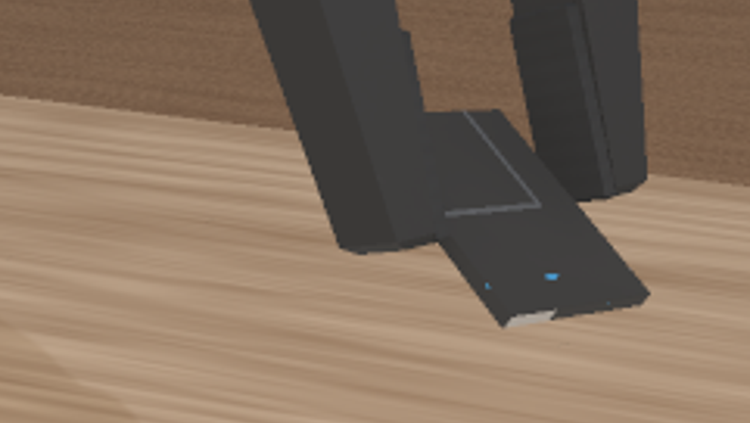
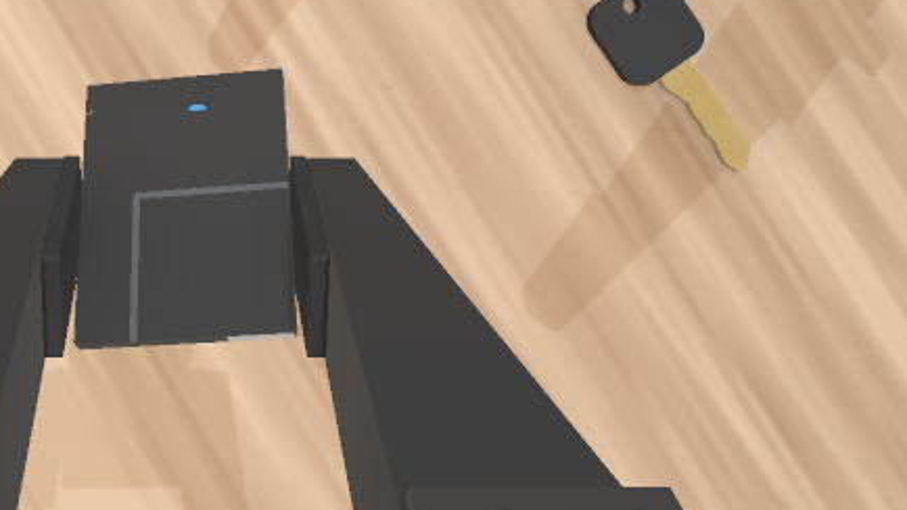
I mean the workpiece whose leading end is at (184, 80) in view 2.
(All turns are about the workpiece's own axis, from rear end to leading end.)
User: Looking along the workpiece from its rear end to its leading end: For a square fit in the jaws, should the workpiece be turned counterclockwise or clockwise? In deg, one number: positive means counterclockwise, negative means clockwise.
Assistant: -10
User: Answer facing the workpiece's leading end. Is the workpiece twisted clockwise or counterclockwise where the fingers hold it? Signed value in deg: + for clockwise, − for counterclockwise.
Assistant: 10
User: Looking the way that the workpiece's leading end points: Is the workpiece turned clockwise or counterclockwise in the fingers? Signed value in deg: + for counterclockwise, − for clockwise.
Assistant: 10
